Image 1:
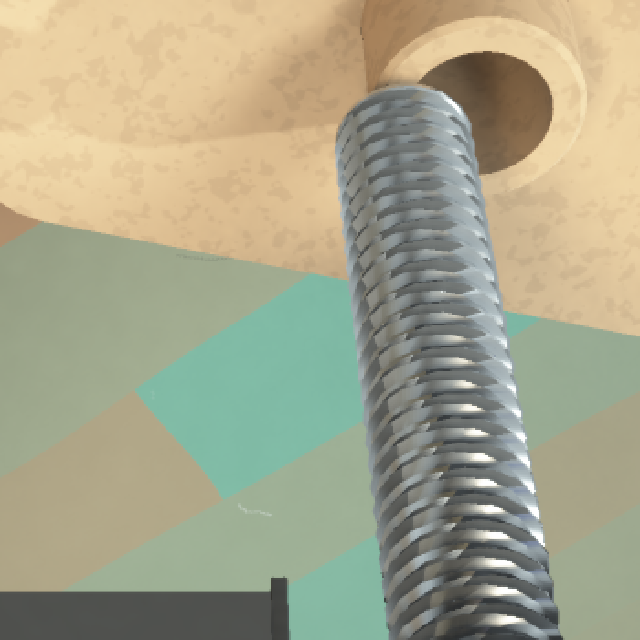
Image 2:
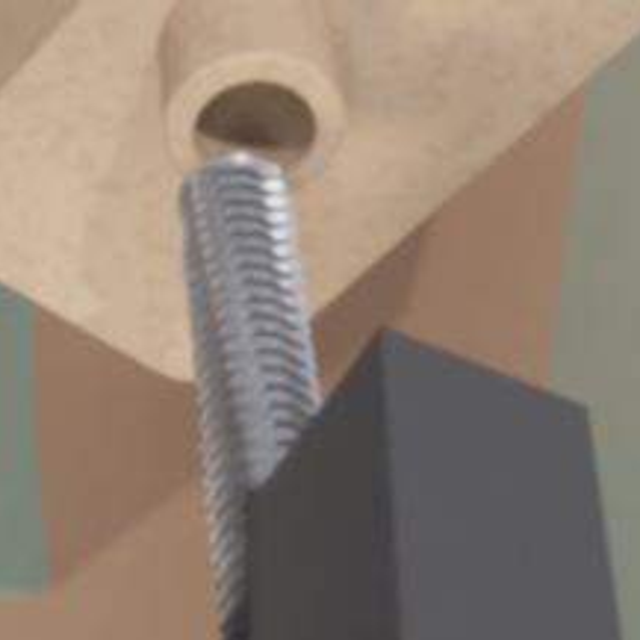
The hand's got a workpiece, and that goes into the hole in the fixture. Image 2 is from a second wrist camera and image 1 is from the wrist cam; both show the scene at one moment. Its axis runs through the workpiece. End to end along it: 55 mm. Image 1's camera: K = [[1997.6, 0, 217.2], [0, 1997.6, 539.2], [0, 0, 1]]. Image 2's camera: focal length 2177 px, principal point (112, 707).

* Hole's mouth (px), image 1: (478, 115)
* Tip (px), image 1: (401, 136)
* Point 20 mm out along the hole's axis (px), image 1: (512, 348)
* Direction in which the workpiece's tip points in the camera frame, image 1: [-0.03, -0.74, 0.67]
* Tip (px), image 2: (232, 194)
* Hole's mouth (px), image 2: (254, 132)
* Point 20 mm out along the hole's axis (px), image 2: (274, 334)
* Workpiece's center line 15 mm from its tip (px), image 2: (250, 340)
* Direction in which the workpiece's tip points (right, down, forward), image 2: [-0.05, -0.78, 0.62]
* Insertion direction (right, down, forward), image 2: [-0.02, -0.80, 0.61]
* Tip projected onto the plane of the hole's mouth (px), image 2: (231, 182)
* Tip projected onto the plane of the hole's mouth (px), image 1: (400, 122)
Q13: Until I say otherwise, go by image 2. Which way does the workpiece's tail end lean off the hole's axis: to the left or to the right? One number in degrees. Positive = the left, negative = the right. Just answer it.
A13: -1
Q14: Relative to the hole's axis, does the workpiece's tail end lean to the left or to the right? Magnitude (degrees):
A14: 1° right
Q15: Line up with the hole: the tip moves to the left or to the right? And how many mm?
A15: 1.9 mm right
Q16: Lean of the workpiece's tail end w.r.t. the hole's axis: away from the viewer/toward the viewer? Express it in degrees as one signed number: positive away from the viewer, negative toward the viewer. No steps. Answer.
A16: -1
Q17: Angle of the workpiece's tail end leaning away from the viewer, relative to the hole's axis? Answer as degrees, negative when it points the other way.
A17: -1
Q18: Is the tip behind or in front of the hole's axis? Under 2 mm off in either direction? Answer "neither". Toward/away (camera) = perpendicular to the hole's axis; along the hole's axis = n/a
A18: Behind
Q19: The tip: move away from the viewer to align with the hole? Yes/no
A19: No
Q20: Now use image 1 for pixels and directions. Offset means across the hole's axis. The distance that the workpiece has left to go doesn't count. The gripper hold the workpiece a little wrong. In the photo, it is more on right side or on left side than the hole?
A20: Left side
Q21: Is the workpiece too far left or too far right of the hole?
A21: left
